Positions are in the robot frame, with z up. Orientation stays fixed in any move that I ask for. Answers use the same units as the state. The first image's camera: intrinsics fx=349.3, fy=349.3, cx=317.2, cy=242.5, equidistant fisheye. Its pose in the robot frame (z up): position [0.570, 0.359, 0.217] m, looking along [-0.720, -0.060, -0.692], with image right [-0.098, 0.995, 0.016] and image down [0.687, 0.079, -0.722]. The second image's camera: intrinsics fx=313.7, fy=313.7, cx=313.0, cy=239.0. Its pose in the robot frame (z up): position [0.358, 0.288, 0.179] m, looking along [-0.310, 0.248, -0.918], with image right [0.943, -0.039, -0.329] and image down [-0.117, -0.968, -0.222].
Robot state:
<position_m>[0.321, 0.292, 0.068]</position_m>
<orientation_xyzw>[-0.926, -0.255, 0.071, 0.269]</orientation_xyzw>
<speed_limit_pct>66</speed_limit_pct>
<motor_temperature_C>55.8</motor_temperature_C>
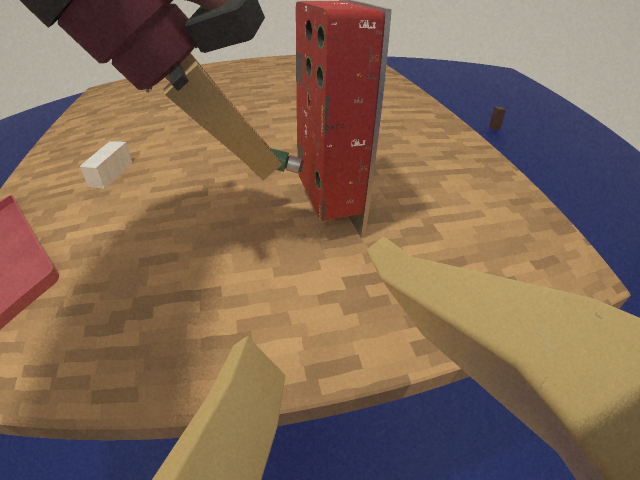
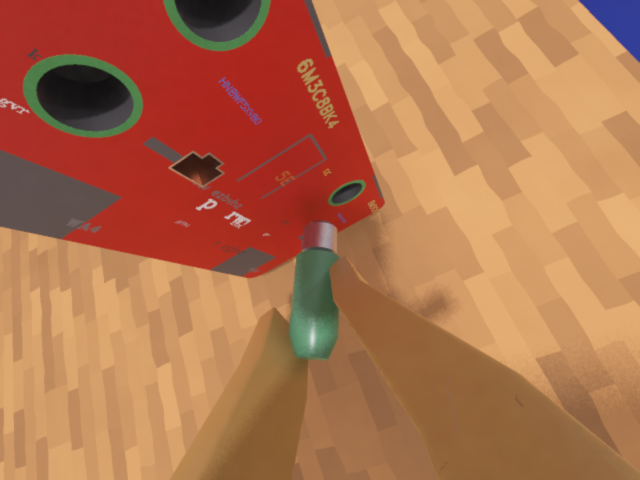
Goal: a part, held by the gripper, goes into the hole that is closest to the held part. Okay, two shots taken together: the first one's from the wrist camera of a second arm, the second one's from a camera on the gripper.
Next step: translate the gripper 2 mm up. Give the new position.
[0.321, 0.292, 0.070]
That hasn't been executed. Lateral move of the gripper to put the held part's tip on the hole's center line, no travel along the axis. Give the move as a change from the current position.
[0.014, 0.006, -0.006]
